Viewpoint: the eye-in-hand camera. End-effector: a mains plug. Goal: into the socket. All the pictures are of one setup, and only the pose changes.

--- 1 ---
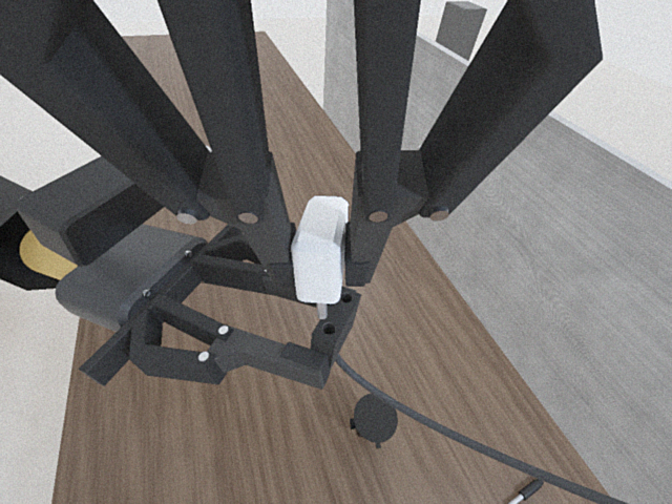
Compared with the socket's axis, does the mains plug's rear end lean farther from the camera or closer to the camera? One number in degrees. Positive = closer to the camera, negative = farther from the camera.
-9

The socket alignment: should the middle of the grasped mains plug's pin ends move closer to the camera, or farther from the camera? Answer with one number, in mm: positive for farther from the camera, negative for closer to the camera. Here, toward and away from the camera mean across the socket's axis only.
-2.7
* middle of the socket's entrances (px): (338, 312)
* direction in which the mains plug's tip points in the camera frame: [0.00, 0.79, 0.61]

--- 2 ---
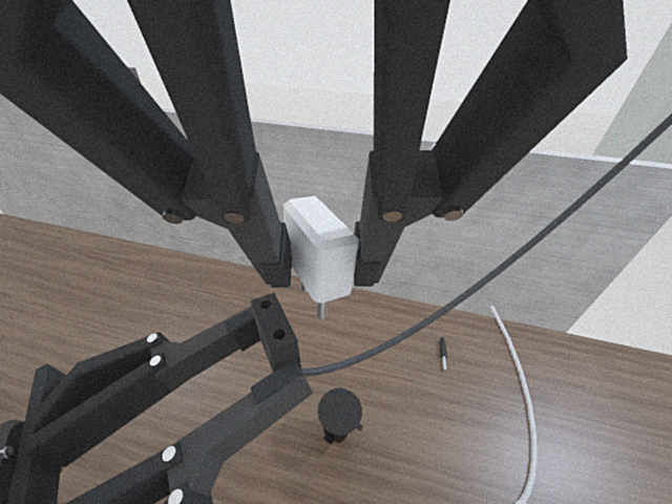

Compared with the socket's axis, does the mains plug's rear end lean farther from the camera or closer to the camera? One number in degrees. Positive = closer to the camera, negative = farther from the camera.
-2

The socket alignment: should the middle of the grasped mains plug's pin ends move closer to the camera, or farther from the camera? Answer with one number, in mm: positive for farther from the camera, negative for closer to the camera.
-5.0
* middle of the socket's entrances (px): (272, 318)
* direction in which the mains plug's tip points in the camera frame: [-0.09, 0.82, 0.56]

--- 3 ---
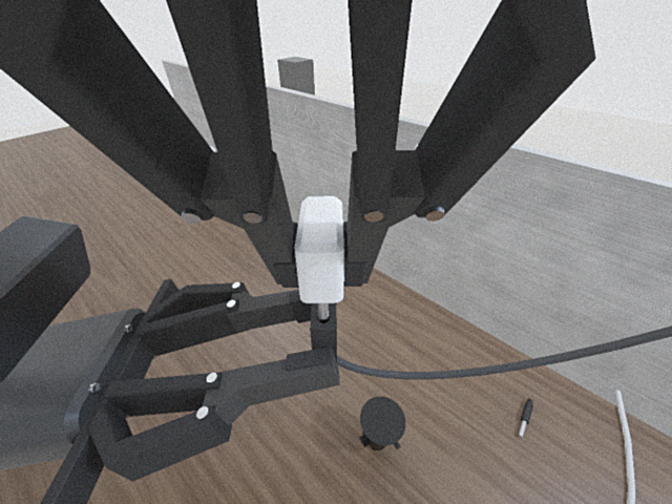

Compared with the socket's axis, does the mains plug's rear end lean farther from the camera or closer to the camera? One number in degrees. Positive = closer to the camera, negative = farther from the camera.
0

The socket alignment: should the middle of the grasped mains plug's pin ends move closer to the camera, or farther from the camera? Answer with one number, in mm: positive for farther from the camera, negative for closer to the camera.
0.0
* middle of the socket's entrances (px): (324, 302)
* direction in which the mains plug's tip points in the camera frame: [0.00, 0.79, 0.61]

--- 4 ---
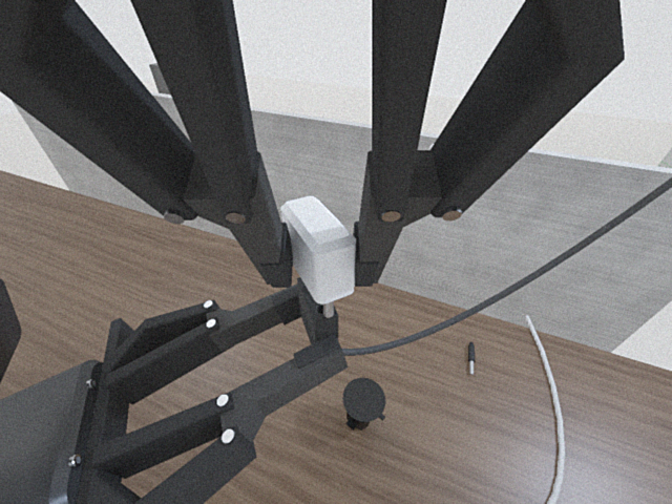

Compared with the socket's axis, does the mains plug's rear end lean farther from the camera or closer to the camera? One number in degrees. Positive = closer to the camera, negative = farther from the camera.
0

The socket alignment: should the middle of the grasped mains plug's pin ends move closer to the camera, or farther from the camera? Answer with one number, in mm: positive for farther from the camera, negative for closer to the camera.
5.3
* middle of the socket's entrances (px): (316, 294)
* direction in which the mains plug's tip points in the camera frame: [0.00, 0.79, 0.61]

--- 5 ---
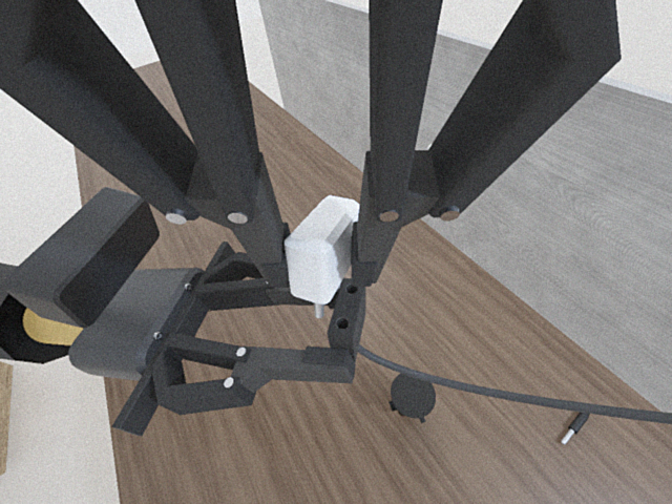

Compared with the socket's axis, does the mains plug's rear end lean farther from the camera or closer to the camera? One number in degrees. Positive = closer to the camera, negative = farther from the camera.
-10

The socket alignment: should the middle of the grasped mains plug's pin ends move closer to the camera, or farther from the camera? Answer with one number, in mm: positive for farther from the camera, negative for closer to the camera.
-2.7
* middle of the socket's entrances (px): (347, 305)
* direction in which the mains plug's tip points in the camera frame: [0.00, 0.79, 0.61]

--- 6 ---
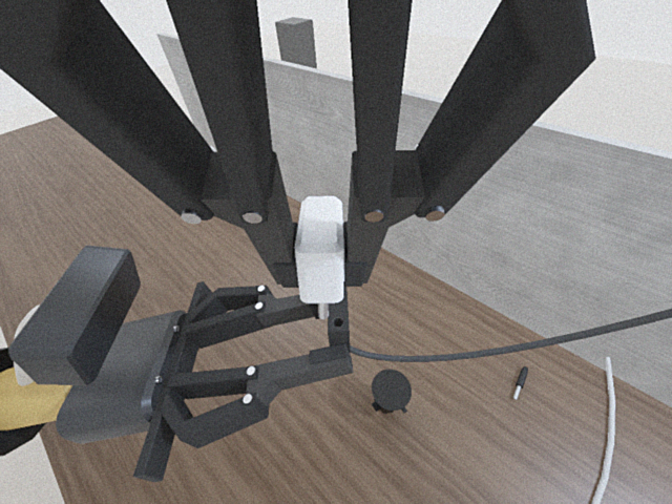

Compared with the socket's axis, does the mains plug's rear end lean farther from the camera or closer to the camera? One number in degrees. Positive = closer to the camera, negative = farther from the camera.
-6

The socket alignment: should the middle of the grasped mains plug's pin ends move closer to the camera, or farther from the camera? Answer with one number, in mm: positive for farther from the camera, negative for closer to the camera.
14.5
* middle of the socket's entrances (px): (337, 307)
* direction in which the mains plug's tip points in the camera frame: [0.00, 0.79, 0.61]

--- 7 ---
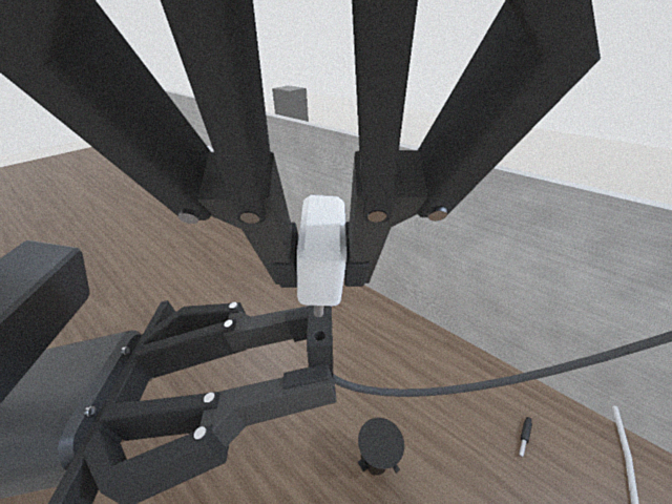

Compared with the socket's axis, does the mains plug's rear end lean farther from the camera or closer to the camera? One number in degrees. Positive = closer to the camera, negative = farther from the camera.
10

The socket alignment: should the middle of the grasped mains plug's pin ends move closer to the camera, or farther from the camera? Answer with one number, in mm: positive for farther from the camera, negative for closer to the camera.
-3.7
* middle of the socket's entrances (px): (319, 319)
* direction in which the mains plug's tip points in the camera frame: [-0.07, 0.73, 0.68]

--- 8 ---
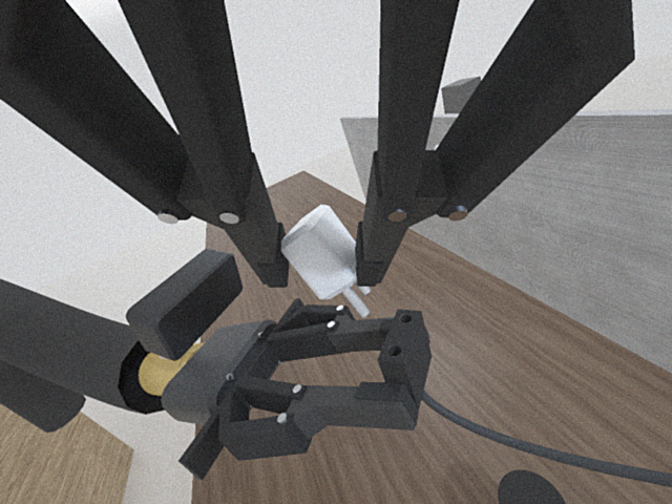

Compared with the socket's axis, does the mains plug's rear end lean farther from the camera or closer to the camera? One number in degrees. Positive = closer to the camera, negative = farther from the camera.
-12

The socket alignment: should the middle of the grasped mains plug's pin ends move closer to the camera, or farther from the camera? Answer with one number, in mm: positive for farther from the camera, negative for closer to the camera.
-7.0
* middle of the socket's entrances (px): (400, 333)
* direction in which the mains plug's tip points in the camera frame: [0.59, 0.78, 0.21]
